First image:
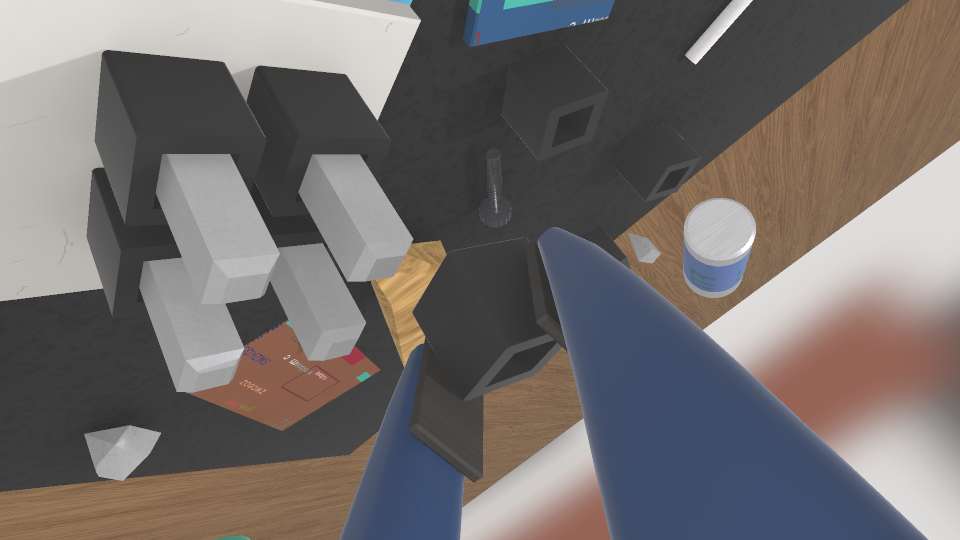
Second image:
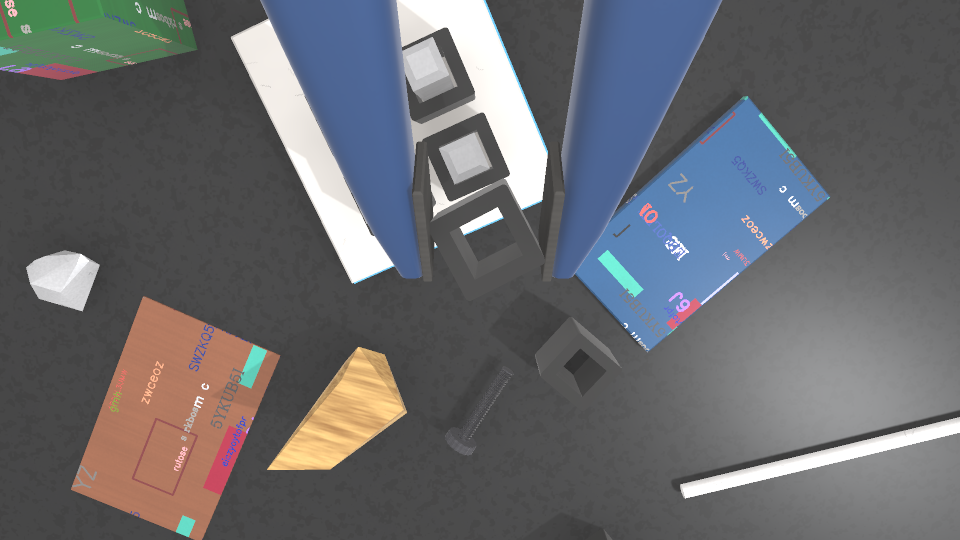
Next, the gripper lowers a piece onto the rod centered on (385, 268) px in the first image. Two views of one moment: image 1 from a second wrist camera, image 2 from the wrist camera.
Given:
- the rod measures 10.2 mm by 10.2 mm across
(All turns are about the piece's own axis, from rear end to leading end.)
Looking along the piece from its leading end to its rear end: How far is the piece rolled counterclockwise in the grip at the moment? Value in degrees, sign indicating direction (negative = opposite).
-28
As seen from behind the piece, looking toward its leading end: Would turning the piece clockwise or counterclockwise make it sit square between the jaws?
Clockwise
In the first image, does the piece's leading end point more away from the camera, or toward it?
Away
